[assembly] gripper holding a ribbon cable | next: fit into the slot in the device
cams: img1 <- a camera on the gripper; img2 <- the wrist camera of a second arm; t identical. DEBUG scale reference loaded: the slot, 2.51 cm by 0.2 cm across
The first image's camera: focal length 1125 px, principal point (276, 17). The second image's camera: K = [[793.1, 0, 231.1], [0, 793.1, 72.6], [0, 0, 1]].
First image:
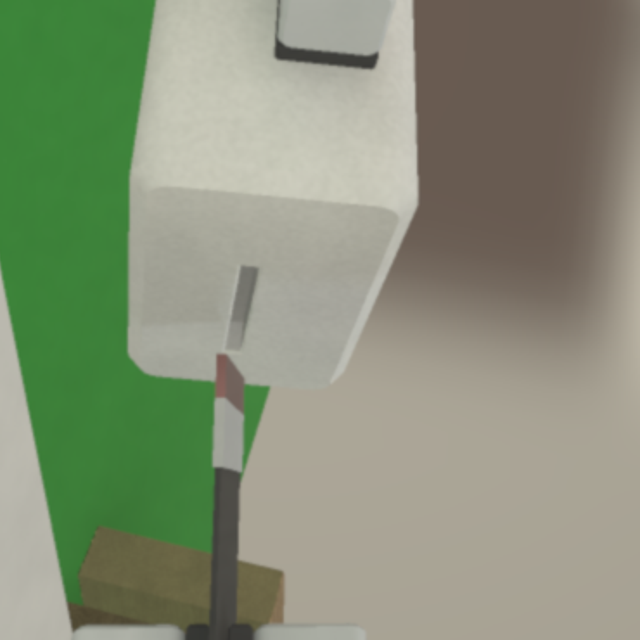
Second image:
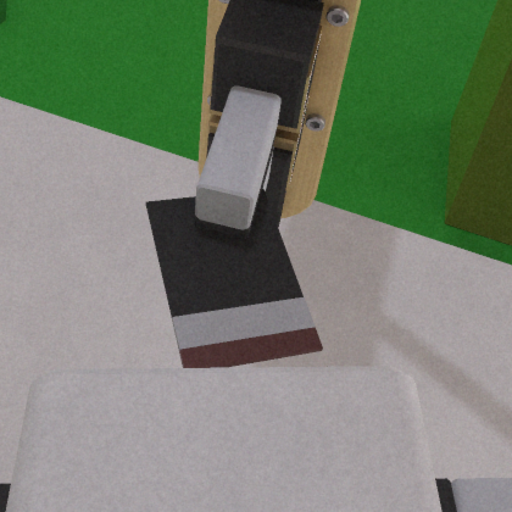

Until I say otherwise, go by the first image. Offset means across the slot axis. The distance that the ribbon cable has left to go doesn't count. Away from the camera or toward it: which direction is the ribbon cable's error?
Toward the camera.
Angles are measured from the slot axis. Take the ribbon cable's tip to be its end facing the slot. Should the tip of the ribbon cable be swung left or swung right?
It should be swung right.
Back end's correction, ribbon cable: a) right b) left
b
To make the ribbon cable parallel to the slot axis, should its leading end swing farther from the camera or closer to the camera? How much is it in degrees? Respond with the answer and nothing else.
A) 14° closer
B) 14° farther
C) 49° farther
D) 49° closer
B
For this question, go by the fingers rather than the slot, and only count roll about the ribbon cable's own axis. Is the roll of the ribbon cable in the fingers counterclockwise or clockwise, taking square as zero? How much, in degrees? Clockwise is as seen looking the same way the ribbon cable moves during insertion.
counterclockwise, 5°
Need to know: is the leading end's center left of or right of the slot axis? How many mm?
left, 0.5 mm
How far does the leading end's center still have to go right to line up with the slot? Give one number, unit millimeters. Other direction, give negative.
+0.5
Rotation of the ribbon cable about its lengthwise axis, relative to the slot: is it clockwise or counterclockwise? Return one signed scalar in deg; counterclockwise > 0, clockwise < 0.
+8
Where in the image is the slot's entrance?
(240, 313)
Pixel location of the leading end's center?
(231, 367)
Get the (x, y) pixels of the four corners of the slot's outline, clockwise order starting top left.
(240, 266), (259, 268), (240, 353), (224, 352)
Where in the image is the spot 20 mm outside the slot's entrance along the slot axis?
(227, 495)
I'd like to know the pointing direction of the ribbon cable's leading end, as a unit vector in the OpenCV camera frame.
[0.02, -0.92, 0.39]
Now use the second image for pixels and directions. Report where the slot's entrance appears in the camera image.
(205, 413)
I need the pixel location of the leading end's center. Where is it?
(255, 361)
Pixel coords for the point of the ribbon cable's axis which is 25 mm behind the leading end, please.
(218, 238)
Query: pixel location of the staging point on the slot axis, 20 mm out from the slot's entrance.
(206, 302)
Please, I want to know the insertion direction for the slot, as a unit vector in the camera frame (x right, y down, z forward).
[0.01, 0.64, -0.77]
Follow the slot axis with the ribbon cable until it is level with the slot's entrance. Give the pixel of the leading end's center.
(257, 416)
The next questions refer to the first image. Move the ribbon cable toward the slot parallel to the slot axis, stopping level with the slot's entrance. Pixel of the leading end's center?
(238, 283)
